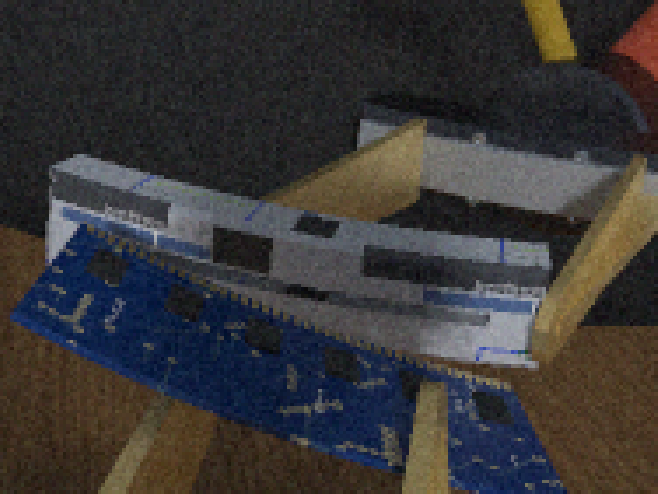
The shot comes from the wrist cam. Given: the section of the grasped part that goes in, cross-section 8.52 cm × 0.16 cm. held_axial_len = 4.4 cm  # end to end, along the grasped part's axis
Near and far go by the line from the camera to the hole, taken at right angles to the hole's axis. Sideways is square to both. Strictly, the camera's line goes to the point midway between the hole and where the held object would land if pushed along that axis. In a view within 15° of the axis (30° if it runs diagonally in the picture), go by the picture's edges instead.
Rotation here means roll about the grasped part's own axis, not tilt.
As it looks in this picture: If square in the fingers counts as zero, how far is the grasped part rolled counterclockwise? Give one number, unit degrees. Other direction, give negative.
-25

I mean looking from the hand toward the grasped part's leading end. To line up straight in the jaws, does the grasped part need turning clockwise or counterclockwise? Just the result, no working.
counterclockwise

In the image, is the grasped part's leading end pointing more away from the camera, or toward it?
away

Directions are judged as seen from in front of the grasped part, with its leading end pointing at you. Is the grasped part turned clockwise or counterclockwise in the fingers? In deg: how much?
counterclockwise, 25°
